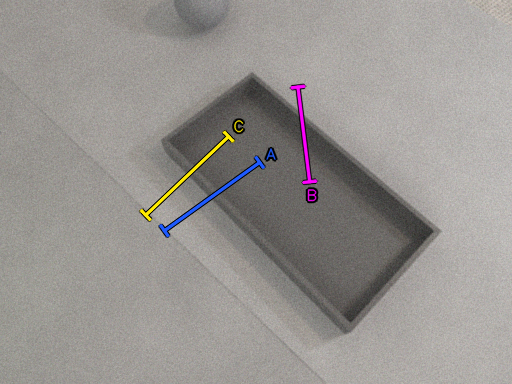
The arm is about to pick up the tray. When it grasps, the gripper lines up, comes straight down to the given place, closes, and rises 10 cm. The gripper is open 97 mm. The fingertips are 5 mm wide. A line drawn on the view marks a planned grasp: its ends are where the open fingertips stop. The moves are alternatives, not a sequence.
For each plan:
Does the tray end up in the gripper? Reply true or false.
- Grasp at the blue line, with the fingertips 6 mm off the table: true
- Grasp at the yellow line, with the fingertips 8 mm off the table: true
